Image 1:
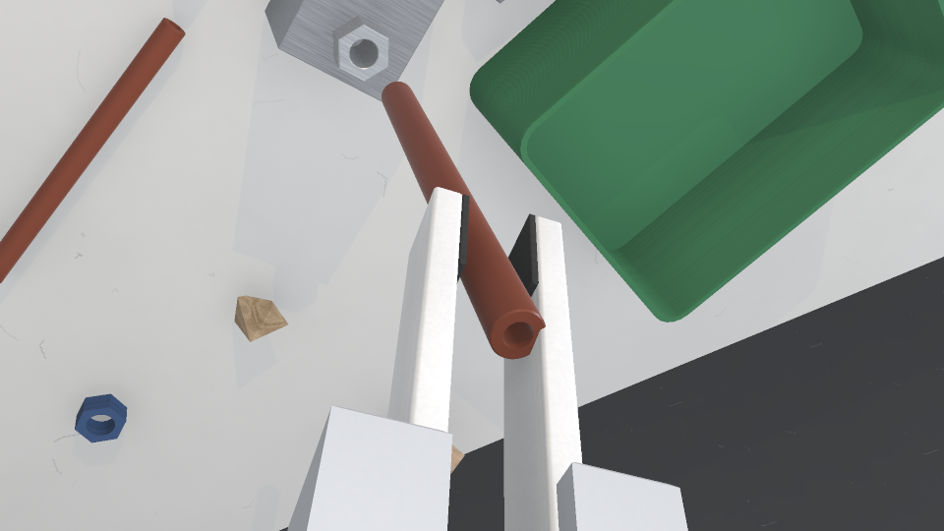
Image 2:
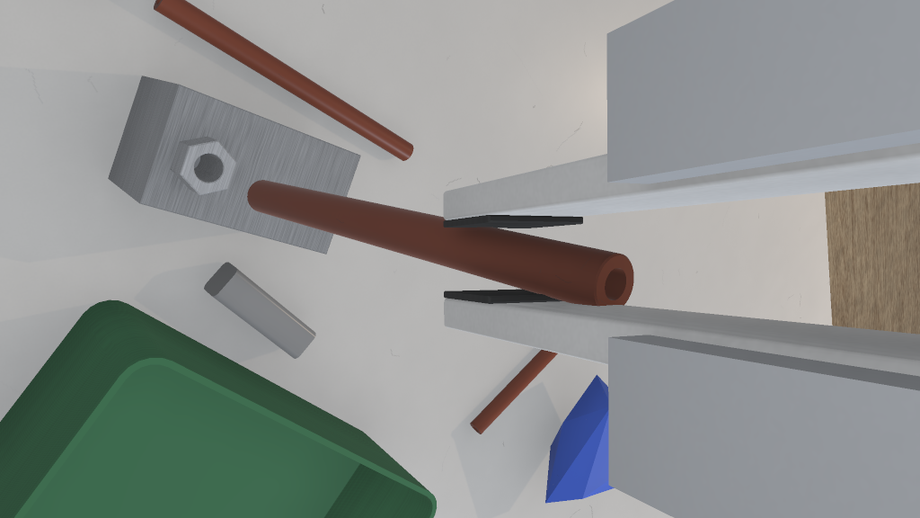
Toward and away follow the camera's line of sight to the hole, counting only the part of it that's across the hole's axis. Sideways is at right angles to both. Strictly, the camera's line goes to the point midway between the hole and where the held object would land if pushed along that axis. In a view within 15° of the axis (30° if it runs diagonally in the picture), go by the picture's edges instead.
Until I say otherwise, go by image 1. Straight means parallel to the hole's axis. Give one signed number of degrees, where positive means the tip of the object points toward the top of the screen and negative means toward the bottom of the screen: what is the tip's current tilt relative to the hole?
-3
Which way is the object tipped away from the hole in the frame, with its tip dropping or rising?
dropping
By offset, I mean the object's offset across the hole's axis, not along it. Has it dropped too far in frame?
No
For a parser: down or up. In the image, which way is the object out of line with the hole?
up
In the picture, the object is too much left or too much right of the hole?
Too much right
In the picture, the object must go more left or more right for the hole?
More left
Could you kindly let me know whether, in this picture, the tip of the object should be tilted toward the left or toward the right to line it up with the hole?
The tip should be tilted toward the left.
